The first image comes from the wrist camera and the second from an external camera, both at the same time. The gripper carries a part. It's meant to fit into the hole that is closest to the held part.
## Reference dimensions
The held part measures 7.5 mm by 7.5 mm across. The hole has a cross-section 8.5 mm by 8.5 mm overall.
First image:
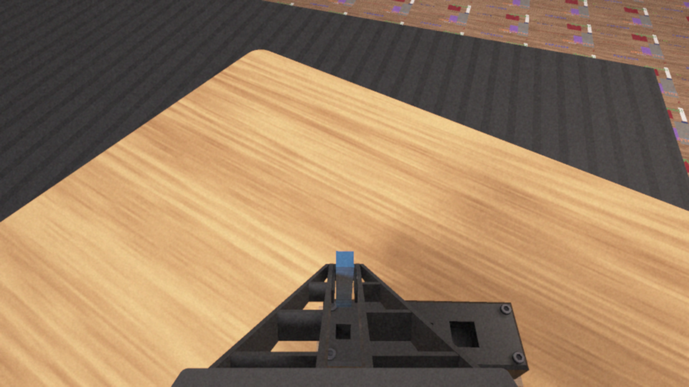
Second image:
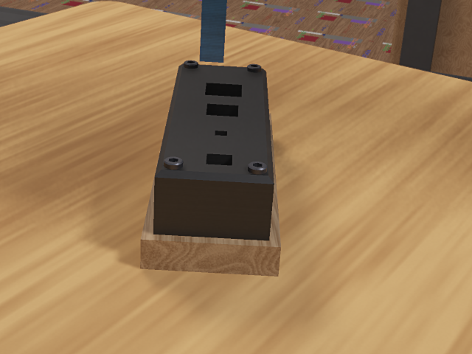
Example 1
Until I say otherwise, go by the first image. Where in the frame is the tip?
[343, 299]
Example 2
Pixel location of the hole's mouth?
[343, 331]
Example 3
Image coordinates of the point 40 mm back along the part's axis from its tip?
[344, 260]
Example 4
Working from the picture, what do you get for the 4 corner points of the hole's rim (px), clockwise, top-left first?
[335, 323], [350, 324], [350, 339], [335, 339]
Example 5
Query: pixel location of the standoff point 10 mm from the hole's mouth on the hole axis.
[343, 325]
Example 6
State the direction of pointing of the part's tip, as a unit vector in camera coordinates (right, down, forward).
[-0.01, 0.63, 0.78]
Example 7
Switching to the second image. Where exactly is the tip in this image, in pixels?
[211, 58]
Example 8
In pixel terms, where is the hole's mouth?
[219, 159]
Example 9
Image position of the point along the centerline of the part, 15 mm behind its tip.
[214, 11]
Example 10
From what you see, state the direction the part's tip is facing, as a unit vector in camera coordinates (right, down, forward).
[-0.06, 0.90, 0.43]
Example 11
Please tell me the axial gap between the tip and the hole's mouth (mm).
34 mm
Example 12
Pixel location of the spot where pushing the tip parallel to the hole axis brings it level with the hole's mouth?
[206, 159]
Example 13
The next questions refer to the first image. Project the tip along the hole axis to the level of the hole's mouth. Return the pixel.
[342, 324]
